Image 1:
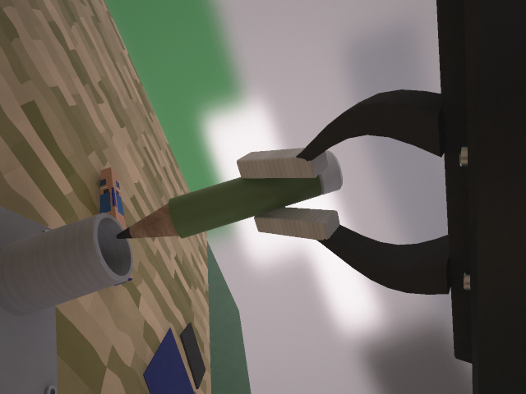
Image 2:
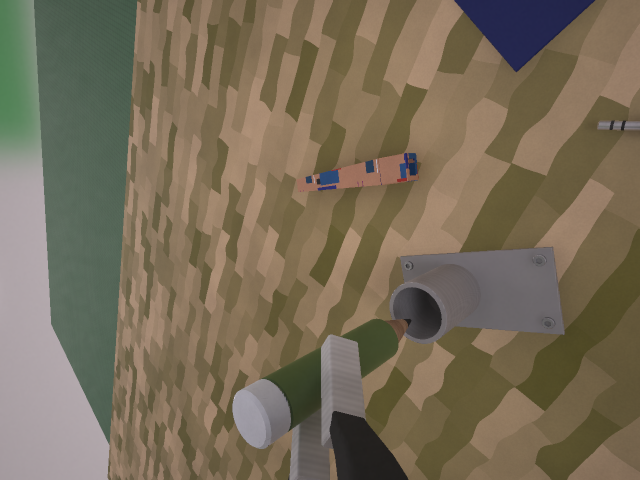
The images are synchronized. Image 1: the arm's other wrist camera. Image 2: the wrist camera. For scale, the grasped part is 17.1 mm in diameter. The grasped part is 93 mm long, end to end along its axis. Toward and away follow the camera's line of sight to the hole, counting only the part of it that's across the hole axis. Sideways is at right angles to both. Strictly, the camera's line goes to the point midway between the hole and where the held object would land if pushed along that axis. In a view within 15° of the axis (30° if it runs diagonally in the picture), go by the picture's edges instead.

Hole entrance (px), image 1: x=115, y=246
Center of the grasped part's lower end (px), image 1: x=117, y=236
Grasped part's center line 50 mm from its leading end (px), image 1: x=235, y=200
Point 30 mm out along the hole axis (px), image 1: x=185, y=222
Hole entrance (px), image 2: x=416, y=313
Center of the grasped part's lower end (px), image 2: x=409, y=320
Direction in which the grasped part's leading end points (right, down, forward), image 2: [0.66, -0.15, 0.74]
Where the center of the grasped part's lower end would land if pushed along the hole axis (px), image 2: x=412, y=318
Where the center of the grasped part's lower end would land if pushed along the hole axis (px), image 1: x=111, y=238

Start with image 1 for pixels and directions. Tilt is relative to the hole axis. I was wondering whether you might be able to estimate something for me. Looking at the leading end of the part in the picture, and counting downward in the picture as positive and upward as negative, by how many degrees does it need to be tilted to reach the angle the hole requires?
+2°

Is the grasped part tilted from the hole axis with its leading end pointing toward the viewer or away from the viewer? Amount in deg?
0 deg

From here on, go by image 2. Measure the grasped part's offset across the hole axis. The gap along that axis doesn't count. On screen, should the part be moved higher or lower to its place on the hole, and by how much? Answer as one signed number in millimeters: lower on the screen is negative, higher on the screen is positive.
+1.2 mm

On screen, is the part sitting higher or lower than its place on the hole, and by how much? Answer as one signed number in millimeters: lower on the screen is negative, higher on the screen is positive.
-1.2 mm
